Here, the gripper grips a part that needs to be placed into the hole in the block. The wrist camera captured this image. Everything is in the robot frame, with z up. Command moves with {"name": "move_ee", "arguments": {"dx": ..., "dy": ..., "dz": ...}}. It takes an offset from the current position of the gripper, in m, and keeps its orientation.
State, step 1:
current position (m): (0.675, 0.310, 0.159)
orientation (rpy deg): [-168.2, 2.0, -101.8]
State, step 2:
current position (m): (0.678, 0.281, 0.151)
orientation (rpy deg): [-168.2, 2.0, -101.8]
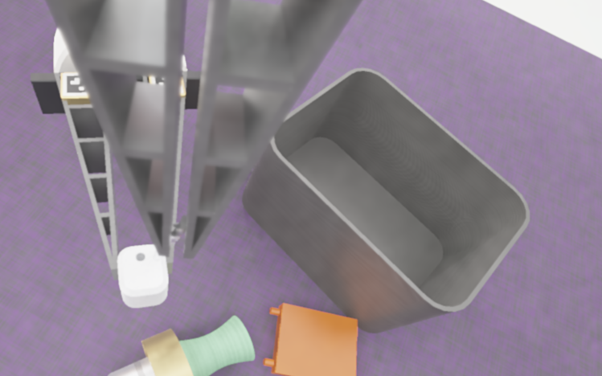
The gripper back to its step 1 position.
{"name": "move_ee", "arguments": {"dx": -0.003, "dy": 0.029, "dz": 0.008}}
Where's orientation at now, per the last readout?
[-168.2, 2.0, -101.8]
